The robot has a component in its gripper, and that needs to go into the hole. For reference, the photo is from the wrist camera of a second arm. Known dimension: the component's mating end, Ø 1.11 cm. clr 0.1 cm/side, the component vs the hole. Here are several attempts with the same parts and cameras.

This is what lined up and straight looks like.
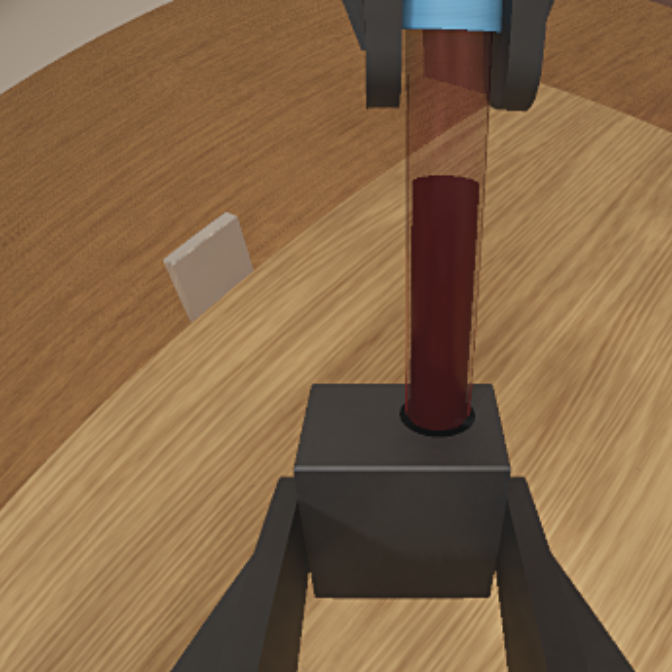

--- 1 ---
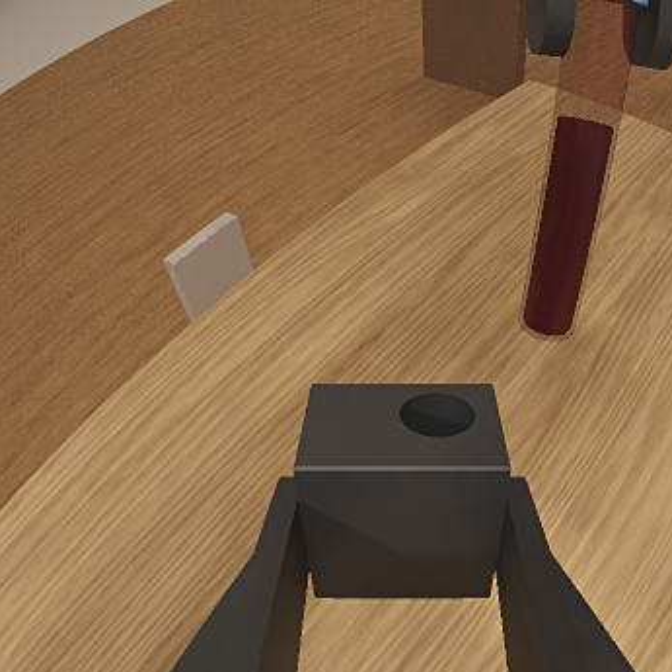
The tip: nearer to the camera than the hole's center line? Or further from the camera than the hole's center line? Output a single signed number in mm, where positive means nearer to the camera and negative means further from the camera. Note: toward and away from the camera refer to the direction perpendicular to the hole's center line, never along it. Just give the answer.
-20
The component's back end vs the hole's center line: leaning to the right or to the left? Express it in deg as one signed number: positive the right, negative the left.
4
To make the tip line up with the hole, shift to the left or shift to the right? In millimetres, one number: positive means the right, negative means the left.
-18
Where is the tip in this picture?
[545, 328]
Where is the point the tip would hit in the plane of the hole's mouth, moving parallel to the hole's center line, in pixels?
[540, 365]
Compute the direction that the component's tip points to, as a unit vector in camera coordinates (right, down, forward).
[-0.07, 0.74, 0.66]
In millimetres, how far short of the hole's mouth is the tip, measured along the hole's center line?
8 mm

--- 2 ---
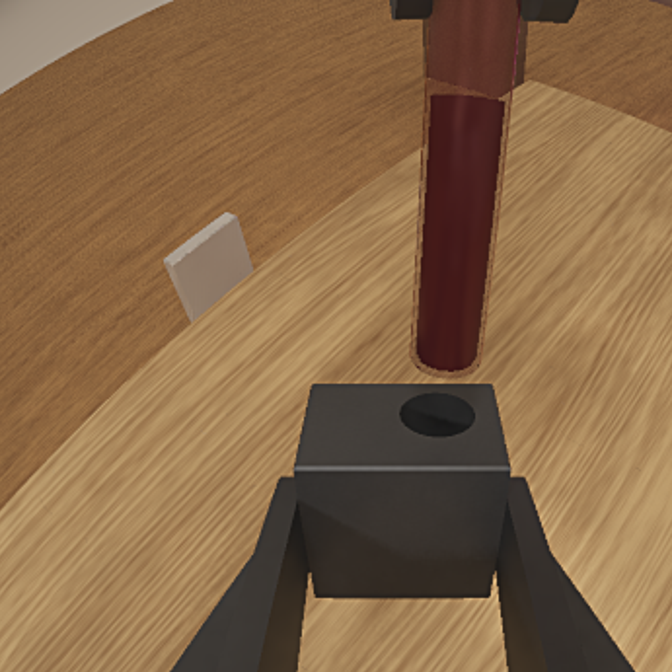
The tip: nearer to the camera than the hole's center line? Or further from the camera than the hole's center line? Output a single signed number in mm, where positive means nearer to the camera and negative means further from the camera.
4
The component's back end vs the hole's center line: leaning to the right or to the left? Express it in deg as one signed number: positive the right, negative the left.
2
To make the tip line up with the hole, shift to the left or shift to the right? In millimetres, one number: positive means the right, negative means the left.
-1
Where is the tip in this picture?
[445, 361]
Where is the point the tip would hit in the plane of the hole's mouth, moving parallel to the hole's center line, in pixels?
[442, 427]
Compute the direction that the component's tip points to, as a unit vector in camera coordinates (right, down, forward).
[-0.04, 0.76, 0.65]
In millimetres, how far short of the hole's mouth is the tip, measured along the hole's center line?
13 mm

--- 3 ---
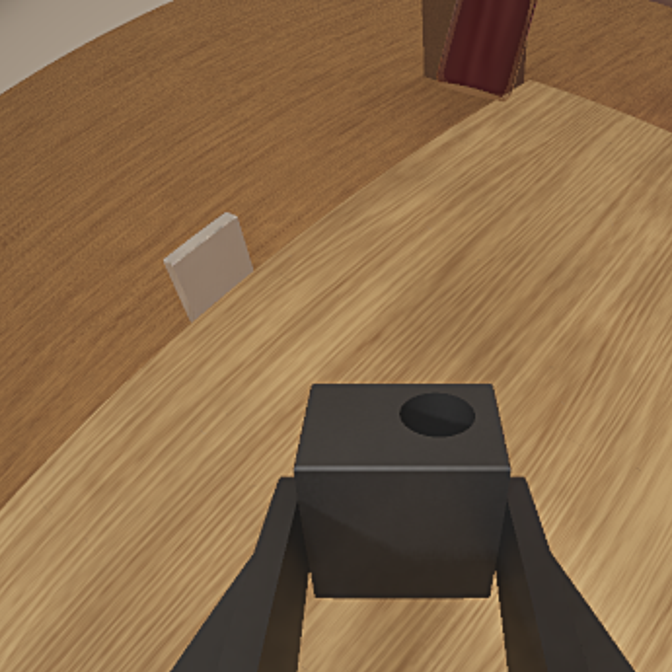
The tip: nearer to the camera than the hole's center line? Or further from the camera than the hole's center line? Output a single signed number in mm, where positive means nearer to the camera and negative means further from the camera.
-8
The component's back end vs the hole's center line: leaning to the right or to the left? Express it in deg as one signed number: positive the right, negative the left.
12
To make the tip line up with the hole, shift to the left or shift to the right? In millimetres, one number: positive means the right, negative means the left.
-3
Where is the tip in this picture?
[472, 91]
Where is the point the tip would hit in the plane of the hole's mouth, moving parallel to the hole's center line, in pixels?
[457, 389]
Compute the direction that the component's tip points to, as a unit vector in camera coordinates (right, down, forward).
[-0.23, 0.83, 0.50]
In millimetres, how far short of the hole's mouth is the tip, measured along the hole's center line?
52 mm

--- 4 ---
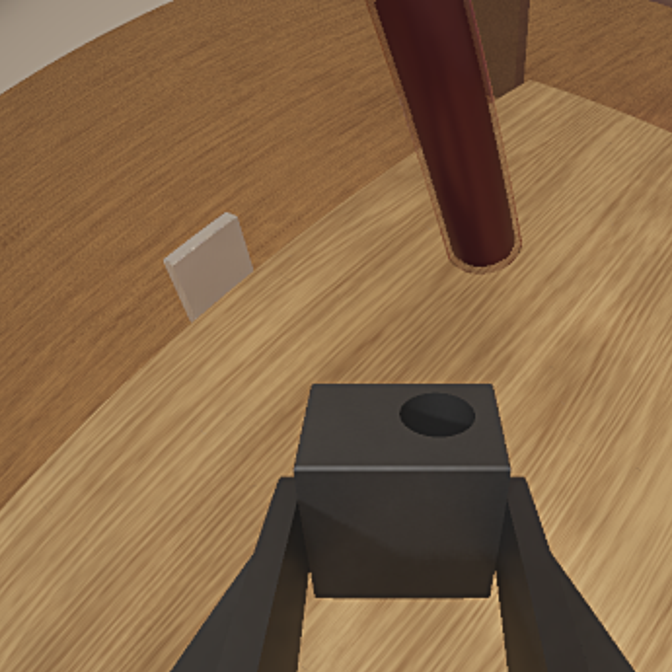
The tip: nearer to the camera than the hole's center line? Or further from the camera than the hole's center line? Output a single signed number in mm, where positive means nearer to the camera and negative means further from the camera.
-1
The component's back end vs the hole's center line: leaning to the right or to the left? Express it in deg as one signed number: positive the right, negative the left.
-13
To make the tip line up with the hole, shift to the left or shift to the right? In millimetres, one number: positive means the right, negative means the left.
-6
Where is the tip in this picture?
[485, 251]
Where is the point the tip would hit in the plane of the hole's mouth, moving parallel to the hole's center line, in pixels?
[472, 413]
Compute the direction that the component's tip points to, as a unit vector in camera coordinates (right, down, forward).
[0.27, 0.48, 0.84]
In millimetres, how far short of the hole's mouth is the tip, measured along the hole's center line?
30 mm

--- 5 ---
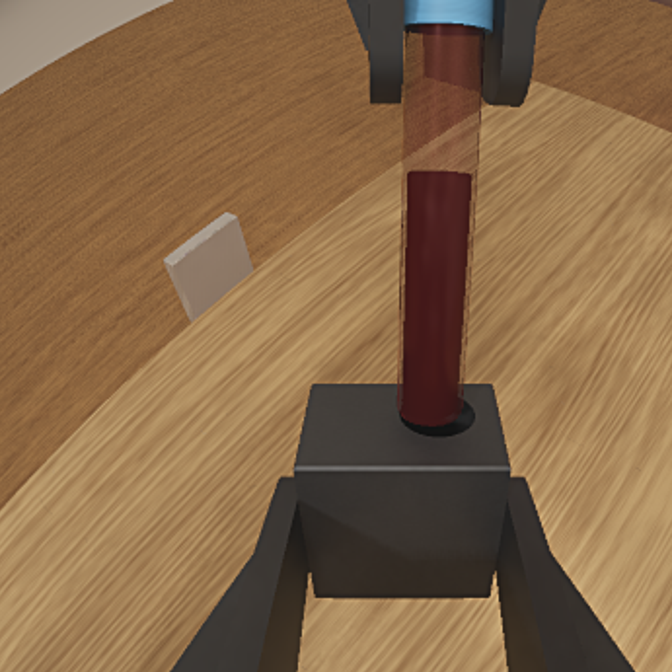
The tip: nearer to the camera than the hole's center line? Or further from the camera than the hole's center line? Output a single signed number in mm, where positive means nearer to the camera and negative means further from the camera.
1
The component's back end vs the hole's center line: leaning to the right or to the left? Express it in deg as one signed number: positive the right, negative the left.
1
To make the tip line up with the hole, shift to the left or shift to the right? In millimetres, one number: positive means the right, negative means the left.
1
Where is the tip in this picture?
[429, 412]
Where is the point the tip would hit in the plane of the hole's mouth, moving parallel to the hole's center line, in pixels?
[428, 416]
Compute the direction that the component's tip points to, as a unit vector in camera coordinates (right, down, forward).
[-0.02, 0.84, 0.54]
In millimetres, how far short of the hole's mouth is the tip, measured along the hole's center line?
1 mm

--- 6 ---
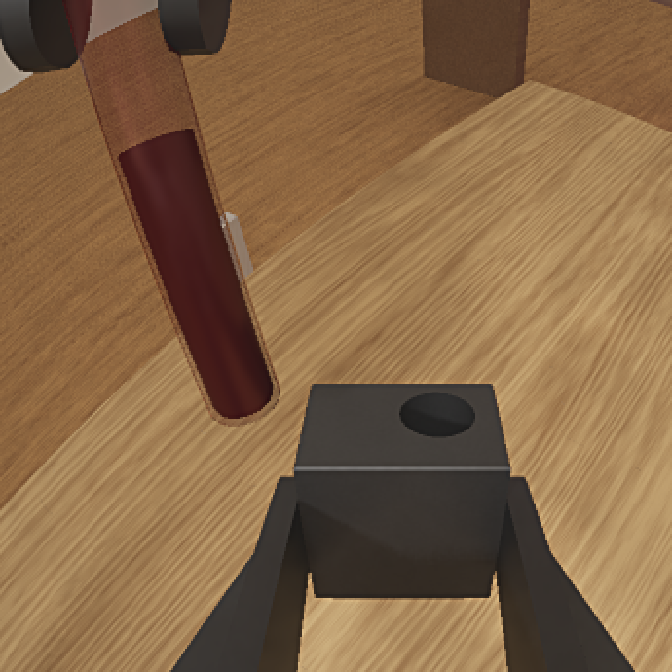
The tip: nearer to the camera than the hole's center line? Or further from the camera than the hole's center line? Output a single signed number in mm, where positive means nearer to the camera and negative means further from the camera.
10
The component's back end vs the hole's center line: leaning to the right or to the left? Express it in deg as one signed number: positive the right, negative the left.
-9
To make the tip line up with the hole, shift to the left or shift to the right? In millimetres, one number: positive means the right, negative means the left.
30
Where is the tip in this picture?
[246, 404]
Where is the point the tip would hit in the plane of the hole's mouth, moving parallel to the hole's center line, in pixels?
[257, 462]
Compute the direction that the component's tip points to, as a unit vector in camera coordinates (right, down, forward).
[0.15, 0.72, 0.68]
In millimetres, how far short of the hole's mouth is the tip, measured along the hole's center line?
11 mm

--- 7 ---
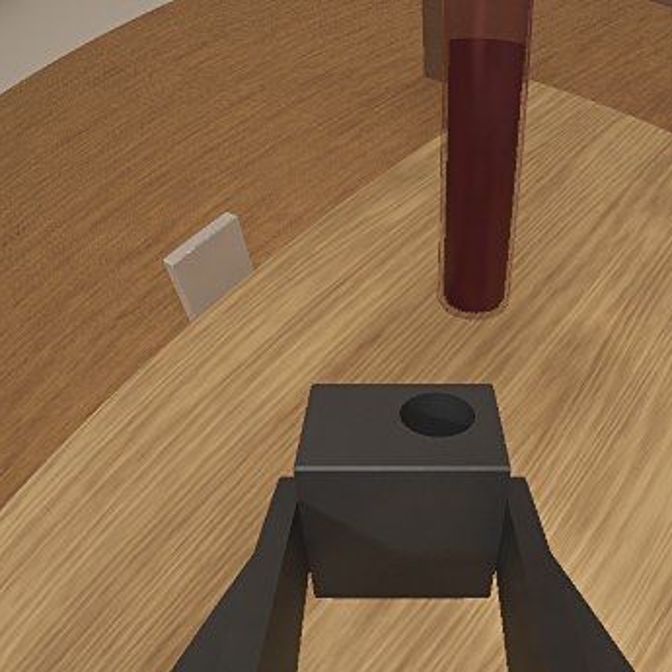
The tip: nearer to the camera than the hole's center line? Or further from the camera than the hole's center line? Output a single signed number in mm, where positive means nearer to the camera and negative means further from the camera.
-1
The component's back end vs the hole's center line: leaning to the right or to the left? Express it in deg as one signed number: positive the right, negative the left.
0
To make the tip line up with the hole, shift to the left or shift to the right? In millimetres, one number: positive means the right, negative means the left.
-5
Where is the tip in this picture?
[473, 303]
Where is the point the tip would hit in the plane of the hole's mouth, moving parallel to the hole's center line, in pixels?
[465, 411]
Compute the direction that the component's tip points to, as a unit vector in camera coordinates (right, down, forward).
[0.01, 0.69, 0.72]
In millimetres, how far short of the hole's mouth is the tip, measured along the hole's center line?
21 mm
